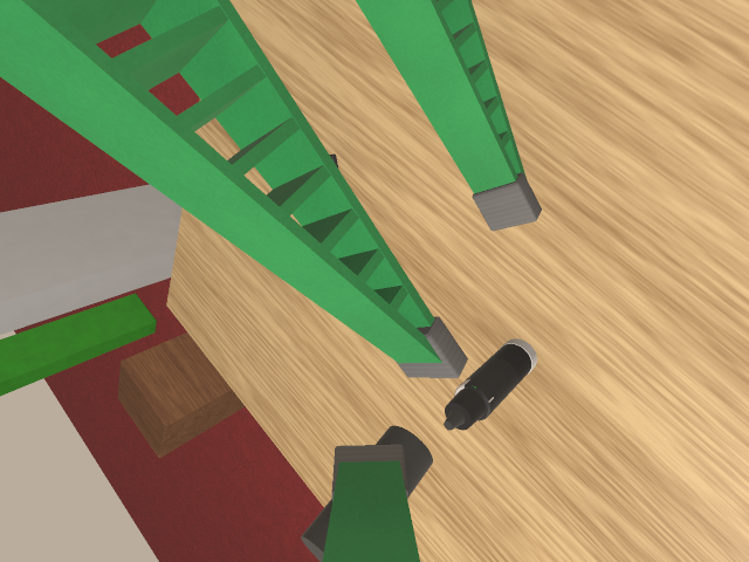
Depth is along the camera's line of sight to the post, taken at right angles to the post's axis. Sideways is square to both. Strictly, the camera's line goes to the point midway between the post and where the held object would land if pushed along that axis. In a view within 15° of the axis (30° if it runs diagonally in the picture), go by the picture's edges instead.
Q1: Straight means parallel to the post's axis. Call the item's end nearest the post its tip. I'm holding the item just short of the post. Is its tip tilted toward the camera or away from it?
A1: Toward the camera.
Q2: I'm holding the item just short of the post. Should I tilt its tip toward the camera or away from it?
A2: Away from the camera.
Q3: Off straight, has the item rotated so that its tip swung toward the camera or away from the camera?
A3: Toward the camera
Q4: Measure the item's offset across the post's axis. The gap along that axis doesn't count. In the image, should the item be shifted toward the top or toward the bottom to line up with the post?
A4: Toward the bottom
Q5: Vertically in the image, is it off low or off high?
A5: High
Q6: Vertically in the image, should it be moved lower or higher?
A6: Lower
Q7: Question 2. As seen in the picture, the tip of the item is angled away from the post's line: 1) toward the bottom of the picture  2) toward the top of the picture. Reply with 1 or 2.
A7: 2
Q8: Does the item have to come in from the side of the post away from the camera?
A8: No
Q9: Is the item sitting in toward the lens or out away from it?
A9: in
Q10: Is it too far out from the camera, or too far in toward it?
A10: Too far in toward the camera, 19 mm.
